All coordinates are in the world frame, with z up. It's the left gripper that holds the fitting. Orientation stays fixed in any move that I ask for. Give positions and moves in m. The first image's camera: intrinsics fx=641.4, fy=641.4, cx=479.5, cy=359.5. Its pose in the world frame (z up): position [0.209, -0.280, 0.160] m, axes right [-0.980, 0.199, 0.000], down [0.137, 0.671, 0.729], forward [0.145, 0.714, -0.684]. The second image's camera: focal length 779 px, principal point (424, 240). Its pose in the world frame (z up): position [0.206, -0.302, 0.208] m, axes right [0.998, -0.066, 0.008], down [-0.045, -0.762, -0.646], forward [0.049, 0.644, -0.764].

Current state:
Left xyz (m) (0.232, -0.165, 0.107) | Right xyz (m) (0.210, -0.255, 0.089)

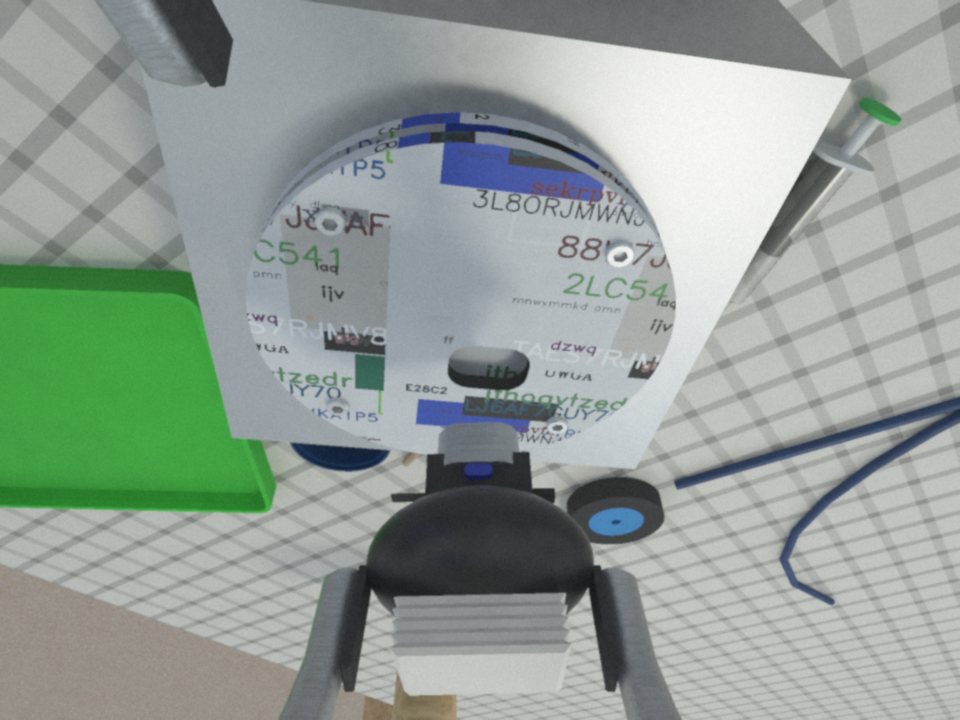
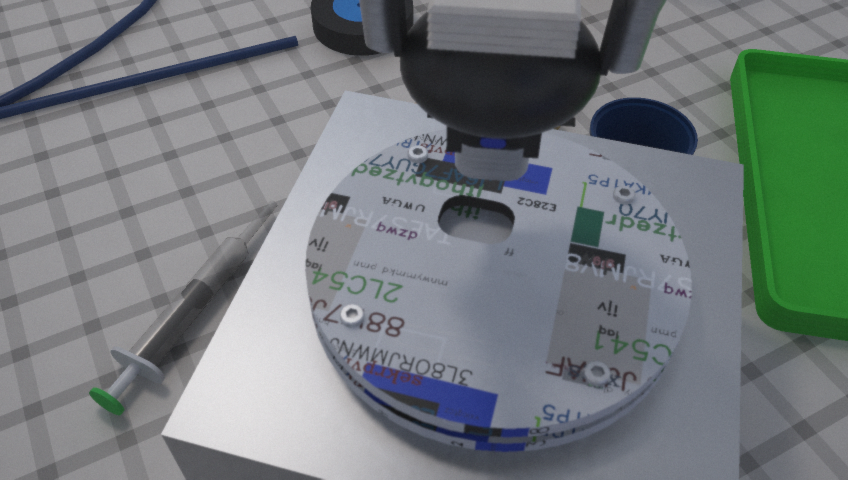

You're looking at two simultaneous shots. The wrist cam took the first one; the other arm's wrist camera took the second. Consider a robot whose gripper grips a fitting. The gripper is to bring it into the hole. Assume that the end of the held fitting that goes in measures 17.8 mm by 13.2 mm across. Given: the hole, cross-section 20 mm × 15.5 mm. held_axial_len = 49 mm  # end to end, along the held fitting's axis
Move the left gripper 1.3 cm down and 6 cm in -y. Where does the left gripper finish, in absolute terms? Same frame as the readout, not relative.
(0.232, -0.225, 0.094)
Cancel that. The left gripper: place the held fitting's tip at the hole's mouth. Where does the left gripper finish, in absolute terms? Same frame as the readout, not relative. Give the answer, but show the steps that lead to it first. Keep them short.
Now at (0.232, -0.165, 0.107)
Move by (-0.002, 0.000, -0.021)
x: 0.232 - 0.002 = 0.230
y: -0.165 + 0.000 = -0.165
z: 0.107 - 0.021 = 0.086
Answer: (0.230, -0.165, 0.086)
